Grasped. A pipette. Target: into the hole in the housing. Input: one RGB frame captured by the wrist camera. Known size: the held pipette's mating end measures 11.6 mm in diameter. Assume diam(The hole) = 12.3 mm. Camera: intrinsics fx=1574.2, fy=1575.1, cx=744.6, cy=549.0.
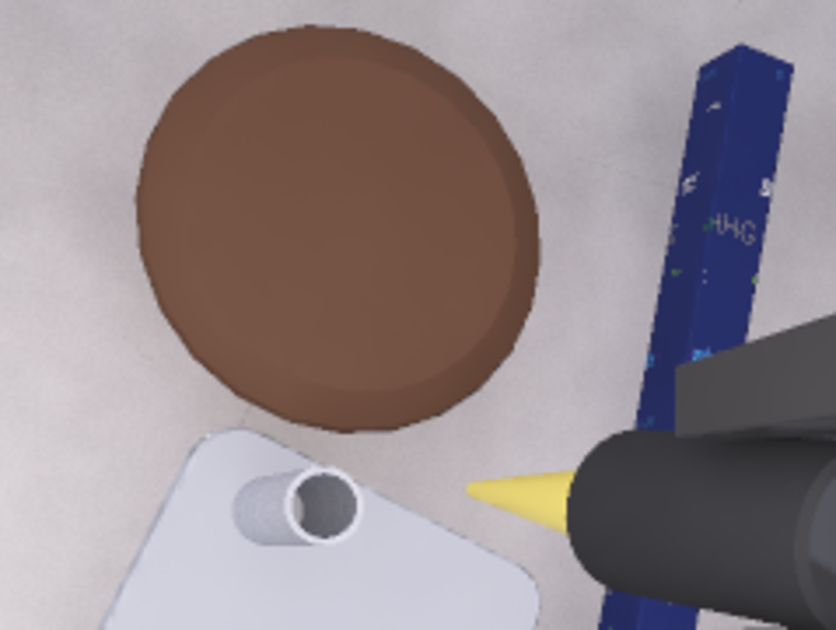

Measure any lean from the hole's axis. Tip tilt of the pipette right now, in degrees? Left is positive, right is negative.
+8°

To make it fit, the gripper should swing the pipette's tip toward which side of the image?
Right

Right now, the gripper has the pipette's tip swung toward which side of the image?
Left

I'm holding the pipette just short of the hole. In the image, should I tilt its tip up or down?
Down

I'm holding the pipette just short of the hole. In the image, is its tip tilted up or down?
Up

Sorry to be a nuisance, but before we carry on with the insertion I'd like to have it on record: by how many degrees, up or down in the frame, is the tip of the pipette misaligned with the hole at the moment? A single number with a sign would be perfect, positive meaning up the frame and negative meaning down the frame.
+5°
